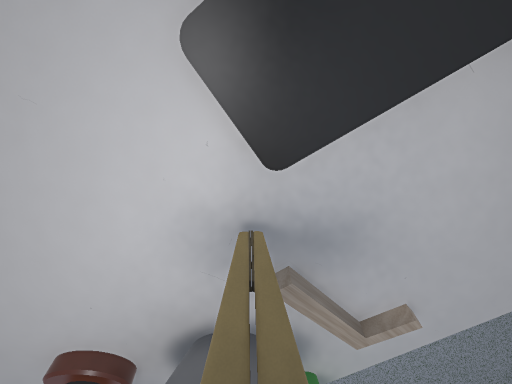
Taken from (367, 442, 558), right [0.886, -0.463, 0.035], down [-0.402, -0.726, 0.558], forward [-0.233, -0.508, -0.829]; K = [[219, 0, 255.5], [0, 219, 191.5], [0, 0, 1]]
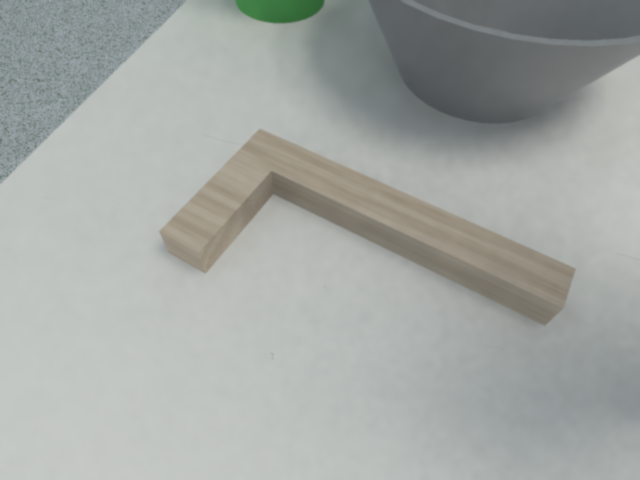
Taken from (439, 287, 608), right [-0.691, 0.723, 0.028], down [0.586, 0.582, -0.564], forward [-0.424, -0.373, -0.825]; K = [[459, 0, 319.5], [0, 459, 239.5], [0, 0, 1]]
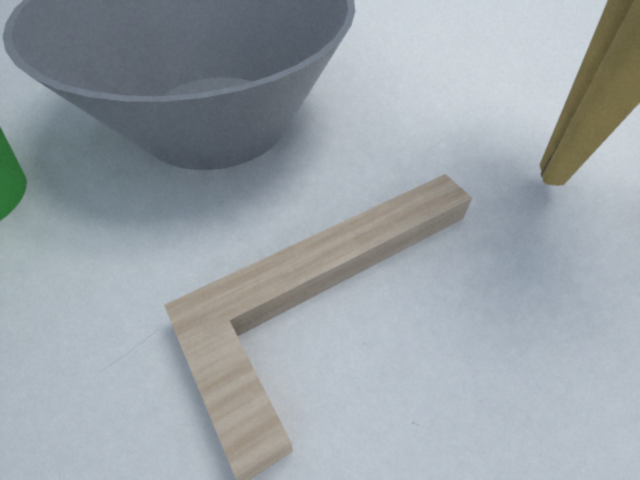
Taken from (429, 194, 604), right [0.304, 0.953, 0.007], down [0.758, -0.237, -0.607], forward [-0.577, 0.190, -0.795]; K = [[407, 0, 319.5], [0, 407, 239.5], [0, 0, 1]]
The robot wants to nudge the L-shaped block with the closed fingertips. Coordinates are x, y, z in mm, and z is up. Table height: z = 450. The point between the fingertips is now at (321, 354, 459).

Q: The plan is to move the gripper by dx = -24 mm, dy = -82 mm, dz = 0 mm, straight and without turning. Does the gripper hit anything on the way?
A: Yes.

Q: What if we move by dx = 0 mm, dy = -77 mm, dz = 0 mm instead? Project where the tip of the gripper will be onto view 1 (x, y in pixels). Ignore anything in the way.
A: (296, 295)
